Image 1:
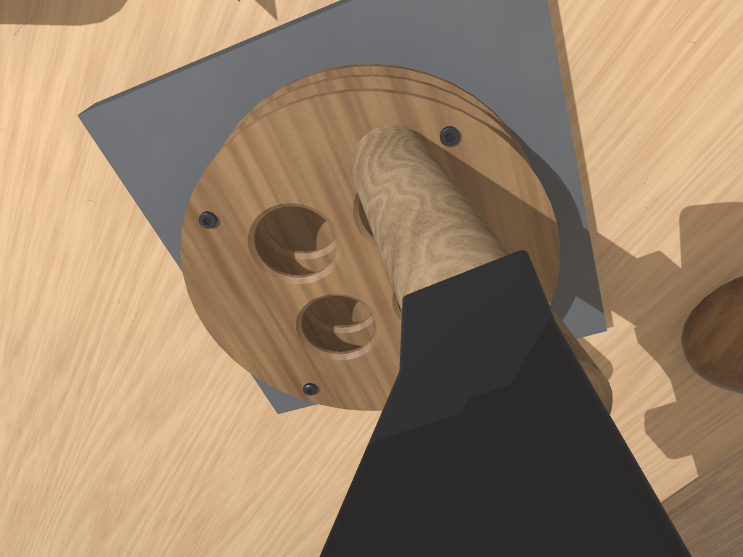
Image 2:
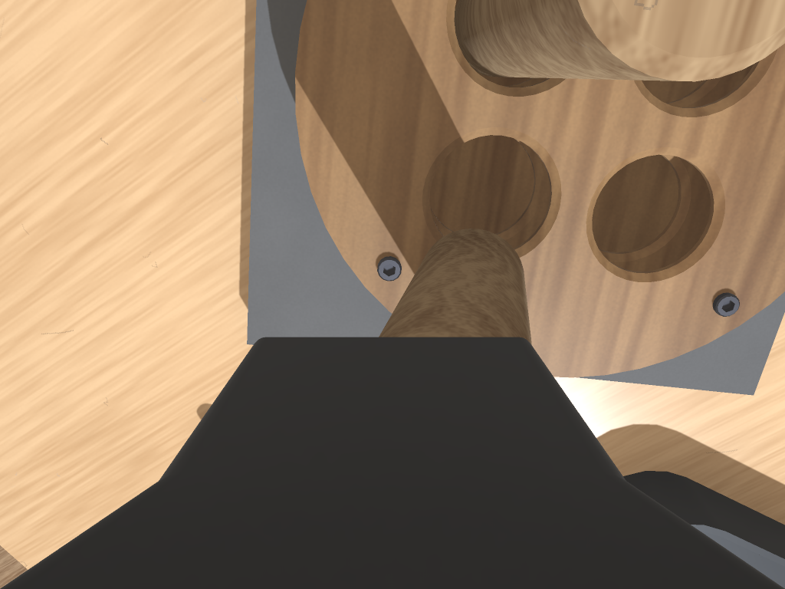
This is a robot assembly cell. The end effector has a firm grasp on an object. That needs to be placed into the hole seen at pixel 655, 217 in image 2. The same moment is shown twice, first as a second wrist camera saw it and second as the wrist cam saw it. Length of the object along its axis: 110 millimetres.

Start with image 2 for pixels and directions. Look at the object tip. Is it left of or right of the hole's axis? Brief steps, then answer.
Tip at [471, 277], hole at [655, 217]
Gap along the axis ≈ 3.0 mm
Pushed straight in, it lands at [470, 273]
Its miss has a component of 179.1 px left
Scale that way ≈ 4.19 px/mm
Offset = 179.1 / 4.19 = 42.7 mm
So: left
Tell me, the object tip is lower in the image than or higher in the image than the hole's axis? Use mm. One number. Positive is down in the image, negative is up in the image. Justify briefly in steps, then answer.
Tip at [471, 277], hole at [655, 217]
Gap along the axis ≈ 3.0 mm
Pushed straight in, it lands at [470, 273]
Its miss has a component of 56.4 px down in the image
Scale that way ≈ 4.06 px/mm
Offset = 56.4 / 4.06 = 13.9 mm
So: 13.9
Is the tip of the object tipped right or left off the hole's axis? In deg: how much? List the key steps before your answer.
Tip at [471, 277]
30 mm back along its center line: [463, 318]
If it were straight, that would be at [491, 328]
The difference has a component of 28.9 px left
At about 5.26 px/mm, that's 28.9 / 5.26 = 5.5 mm
Its tail end leans asin(5.5 / 30) = 11° that way, so its tip points right
So: 11 degrees right
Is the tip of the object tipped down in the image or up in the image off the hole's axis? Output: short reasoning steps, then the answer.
Tip at [471, 277]
30 mm back along its center line: [463, 318]
If it were straight, that would be at [491, 328]
The difference has a component of 8.7 px up in the image
At about 4.84 px/mm, that's 8.7 / 4.84 = 1.8 mm
Its tail end leans asin(1.8 / 30) = 3° that way, so its tip points down in the image
So: down
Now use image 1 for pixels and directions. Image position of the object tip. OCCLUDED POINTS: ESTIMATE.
[388, 162]
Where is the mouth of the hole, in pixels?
[294, 245]
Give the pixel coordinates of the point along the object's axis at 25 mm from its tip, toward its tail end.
[406, 195]
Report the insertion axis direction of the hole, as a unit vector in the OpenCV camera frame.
[0.02, -0.56, 0.83]
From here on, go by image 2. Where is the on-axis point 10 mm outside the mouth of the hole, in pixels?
[674, 228]
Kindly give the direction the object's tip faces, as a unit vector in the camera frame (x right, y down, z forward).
[0.18, -0.29, 0.94]
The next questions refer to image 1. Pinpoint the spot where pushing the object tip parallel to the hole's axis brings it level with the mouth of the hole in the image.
[388, 158]
